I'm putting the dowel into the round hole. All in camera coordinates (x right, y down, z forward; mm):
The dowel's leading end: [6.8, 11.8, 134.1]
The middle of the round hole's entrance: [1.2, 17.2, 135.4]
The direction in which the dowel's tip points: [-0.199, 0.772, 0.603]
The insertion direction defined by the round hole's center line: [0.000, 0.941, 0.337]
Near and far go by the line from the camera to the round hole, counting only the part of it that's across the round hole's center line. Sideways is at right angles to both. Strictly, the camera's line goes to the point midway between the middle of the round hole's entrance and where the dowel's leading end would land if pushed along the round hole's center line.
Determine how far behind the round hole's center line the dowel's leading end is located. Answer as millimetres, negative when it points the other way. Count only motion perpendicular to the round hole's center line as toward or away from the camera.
0.8

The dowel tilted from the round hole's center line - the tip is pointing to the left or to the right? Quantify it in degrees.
Left, 12 degrees

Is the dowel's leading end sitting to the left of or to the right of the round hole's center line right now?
Right

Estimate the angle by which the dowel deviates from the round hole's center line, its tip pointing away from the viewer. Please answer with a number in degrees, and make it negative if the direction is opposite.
18
